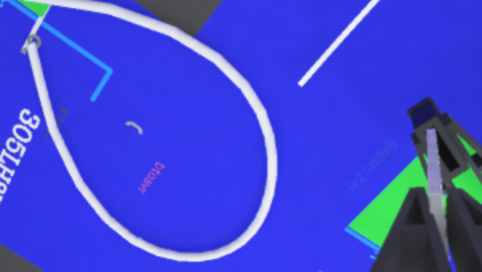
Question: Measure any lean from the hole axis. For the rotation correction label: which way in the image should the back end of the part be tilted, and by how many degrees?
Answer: Right, 4°
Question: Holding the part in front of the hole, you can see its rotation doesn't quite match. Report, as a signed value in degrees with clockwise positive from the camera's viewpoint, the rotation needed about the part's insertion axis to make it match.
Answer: -25 degrees
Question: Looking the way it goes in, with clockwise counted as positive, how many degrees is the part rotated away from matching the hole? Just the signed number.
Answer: +25
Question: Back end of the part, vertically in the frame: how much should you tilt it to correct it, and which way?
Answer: 3°, down
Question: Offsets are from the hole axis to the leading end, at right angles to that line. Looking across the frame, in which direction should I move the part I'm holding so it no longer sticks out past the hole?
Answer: To the right.
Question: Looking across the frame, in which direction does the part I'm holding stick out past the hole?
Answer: To the left.
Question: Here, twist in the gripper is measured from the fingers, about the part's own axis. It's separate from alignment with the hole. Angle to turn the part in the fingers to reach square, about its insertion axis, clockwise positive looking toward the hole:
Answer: +9°
